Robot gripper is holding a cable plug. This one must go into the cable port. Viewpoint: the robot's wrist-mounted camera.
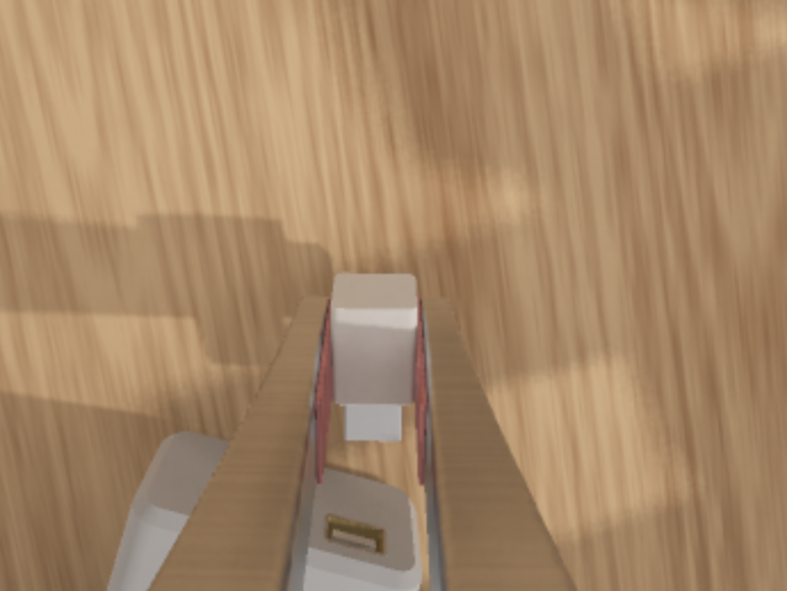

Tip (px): (373, 429)
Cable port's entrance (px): (355, 534)
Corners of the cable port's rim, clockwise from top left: (328, 515), (382, 530), (383, 554), (327, 539)
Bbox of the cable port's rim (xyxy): [327, 515, 383, 554]
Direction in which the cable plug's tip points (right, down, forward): [-0.02, 0.95, 0.32]
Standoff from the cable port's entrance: 0.018 m
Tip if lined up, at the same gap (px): (385, 444)
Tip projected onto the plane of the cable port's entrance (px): (344, 518)
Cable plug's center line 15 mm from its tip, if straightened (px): (397, 356)
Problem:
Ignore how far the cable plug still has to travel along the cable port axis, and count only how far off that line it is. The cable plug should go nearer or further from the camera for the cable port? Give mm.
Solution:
Nearer, 3 mm.
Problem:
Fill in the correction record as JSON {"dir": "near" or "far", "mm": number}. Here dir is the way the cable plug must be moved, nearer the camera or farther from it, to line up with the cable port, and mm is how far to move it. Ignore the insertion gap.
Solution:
{"dir": "near", "mm": 3}
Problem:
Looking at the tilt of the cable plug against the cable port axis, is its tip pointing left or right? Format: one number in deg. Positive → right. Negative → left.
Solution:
14
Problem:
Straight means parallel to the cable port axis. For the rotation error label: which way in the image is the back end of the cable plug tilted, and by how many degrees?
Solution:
Left, 14°
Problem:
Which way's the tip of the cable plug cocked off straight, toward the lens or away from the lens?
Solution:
Away
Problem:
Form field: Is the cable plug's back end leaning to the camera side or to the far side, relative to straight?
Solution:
The back end leans 15° to the camera side.
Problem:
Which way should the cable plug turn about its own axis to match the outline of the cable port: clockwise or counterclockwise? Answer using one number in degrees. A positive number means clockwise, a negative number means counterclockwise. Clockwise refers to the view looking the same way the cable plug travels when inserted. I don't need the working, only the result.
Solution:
0
